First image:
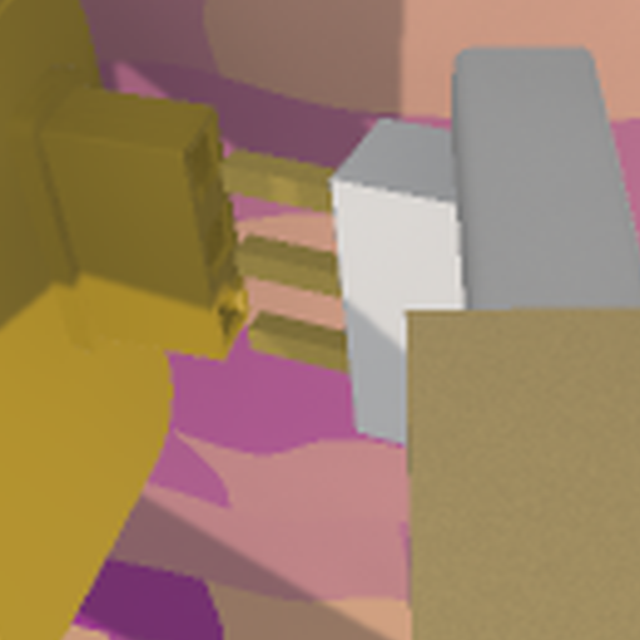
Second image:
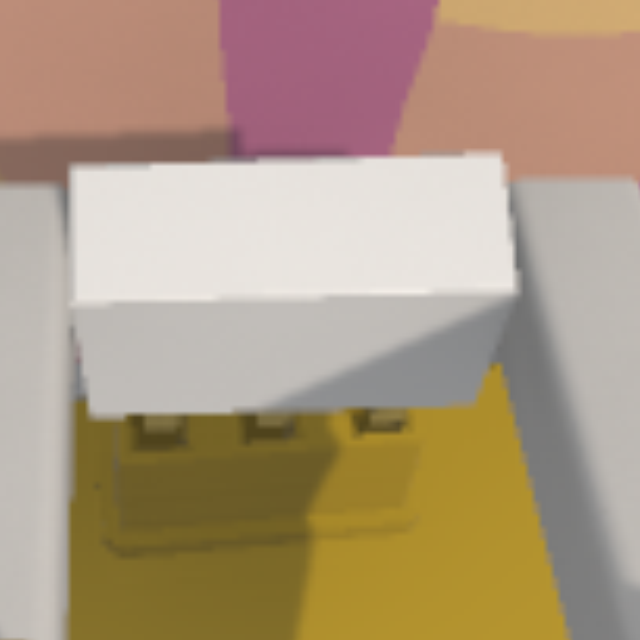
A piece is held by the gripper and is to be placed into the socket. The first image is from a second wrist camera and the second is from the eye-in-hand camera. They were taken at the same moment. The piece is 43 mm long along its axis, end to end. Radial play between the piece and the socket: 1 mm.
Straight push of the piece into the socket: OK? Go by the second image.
No. Tilt the piece's back end 8° farther from the camera, pivoting on its leading end. Roll it 4° counterclockwise, as seen from its back end. Move the piece 1 mm farther from the camera. Then push it straight in.
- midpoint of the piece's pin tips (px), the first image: [243, 254]
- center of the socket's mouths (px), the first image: [219, 240]
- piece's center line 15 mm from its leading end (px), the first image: [356, 279]
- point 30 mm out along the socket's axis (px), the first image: [459, 281]
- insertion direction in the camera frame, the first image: [-0.97, -0.18, 0.19]
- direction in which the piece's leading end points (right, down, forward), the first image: [-0.92, -0.23, 0.31]
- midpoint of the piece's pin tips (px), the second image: [273, 409]
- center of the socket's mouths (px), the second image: [268, 413]
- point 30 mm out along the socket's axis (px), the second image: [288, 263]
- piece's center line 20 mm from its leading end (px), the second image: [280, 335]
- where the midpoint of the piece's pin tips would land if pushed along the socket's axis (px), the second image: [271, 425]
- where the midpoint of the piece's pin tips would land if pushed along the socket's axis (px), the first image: [215, 249]

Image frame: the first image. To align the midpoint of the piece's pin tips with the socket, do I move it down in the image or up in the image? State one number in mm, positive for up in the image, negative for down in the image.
1

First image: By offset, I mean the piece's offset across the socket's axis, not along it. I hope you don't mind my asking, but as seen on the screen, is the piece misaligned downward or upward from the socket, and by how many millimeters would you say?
Downward, 1 mm
